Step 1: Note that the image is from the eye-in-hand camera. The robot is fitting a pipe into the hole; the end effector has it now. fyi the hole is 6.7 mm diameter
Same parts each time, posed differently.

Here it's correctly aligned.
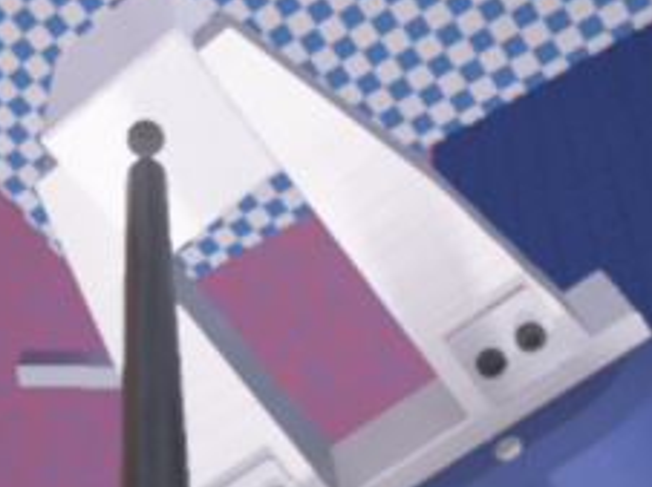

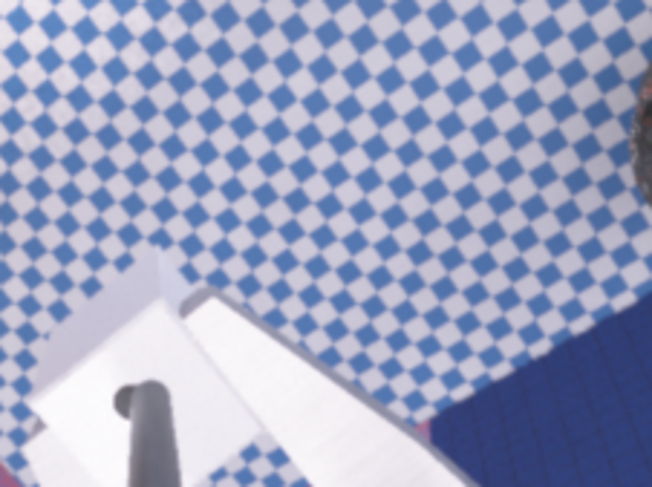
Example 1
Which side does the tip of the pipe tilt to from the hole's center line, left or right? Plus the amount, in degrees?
right, 0.1°
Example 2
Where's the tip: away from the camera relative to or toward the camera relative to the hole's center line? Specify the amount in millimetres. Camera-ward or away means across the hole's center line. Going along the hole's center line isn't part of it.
toward, 2.6 mm
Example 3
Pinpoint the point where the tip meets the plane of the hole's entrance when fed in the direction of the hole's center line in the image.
(150, 387)
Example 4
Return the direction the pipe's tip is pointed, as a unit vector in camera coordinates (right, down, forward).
[-0.01, -0.20, 0.98]
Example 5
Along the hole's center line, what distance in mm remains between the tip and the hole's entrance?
7.4 mm

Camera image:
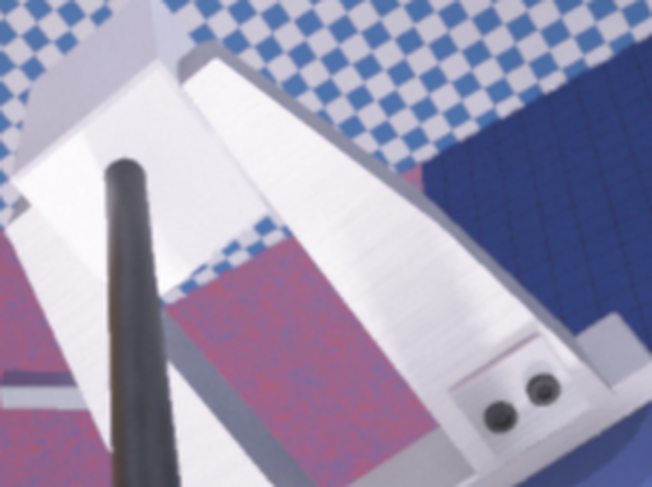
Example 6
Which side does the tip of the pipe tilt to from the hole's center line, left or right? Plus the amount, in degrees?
left, 1.0°
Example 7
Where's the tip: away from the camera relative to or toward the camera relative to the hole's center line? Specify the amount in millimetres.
0.0 mm
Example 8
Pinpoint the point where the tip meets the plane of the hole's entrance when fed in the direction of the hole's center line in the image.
(125, 179)
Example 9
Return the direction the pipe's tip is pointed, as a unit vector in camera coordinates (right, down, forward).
[-0.05, -0.51, 0.86]
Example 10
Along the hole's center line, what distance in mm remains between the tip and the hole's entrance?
0.2 mm

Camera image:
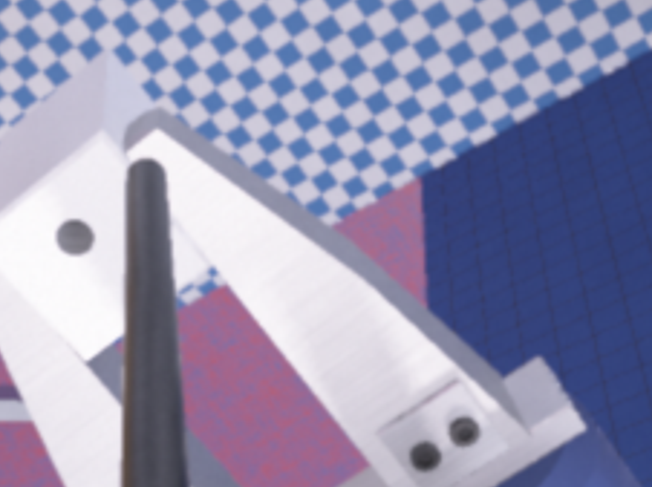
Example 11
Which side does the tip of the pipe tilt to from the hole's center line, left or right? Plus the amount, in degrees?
0.0°
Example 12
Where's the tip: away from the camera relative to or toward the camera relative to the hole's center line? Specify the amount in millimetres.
toward, 14.8 mm
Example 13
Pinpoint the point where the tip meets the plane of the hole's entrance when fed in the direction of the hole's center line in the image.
(145, 154)
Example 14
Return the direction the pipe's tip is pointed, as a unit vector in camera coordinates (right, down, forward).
[-0.02, -0.51, 0.86]
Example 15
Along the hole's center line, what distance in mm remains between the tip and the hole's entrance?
11.6 mm

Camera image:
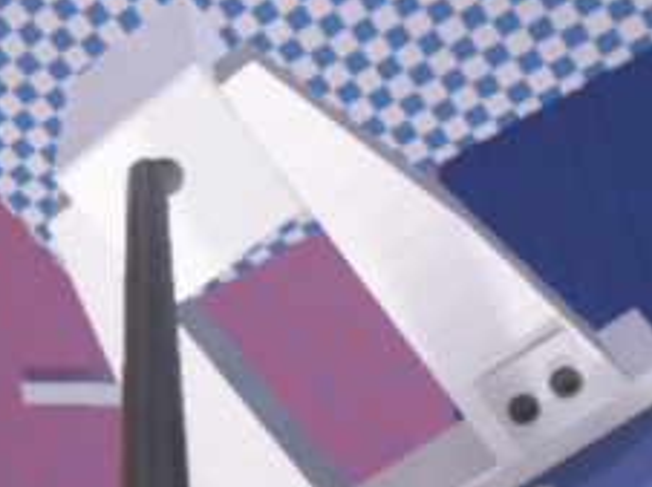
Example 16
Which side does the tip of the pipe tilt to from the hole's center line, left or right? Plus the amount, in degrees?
0.0°
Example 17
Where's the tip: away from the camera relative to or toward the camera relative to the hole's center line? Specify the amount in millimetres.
toward, 2.5 mm
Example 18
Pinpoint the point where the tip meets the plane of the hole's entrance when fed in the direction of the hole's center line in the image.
(145, 162)
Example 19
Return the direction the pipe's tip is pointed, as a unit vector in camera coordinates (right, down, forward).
[-0.02, -0.51, 0.86]
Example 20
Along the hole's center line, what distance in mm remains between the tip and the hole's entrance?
7.4 mm

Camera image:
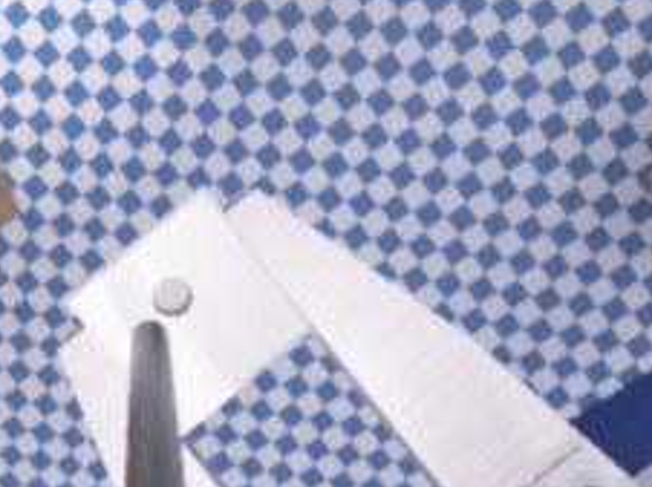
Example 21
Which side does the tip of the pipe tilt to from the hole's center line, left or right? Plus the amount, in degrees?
left, 0.3°
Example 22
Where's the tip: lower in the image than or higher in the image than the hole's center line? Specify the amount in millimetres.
lower, 6.6 mm
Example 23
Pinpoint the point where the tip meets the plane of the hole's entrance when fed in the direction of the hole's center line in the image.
(150, 338)
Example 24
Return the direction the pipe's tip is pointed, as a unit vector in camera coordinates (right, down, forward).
[-0.02, -0.29, 0.96]
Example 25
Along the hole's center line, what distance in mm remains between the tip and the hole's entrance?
Hard to tell when looking along the axis: probably 0 to 5 mm. A look from the side would help.

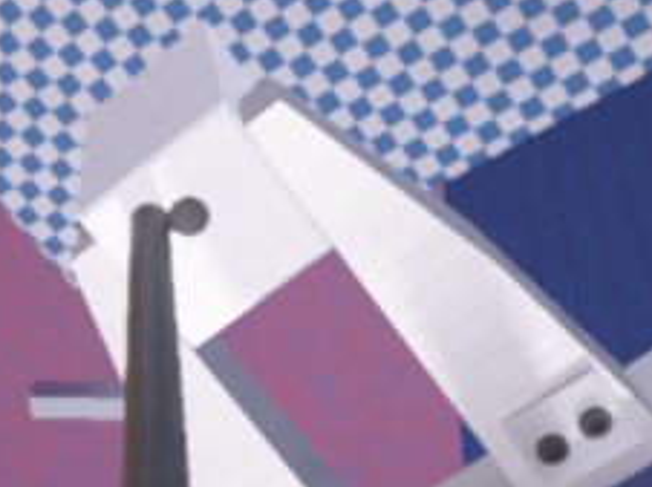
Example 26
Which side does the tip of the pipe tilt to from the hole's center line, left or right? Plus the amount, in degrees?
0.0°
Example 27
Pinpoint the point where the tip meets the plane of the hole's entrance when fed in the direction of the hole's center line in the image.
(149, 219)
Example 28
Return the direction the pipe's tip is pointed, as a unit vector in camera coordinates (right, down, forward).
[-0.02, -0.45, 0.89]
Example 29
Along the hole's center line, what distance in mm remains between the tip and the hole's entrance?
1.5 mm

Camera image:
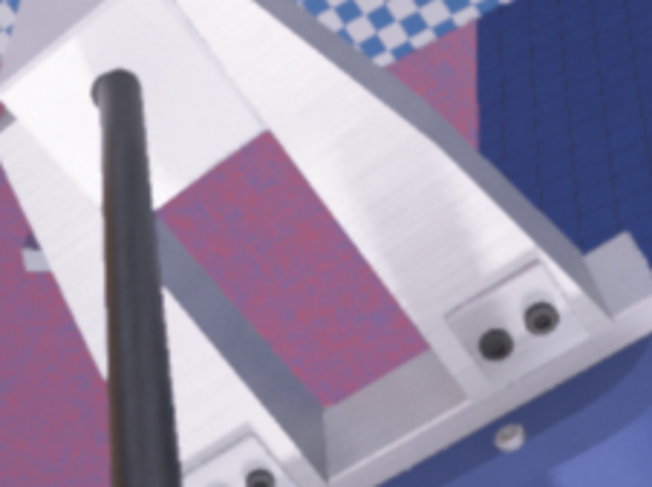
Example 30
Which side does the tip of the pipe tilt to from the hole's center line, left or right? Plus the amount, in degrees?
left, 3.6°
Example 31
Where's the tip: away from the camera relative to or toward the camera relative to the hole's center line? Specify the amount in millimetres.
toward, 0.9 mm
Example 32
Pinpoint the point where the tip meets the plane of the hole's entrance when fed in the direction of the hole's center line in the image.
(120, 88)
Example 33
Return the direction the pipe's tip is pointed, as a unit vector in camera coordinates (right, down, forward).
[-0.05, -0.61, 0.79]
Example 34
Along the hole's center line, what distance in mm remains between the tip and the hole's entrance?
0.4 mm
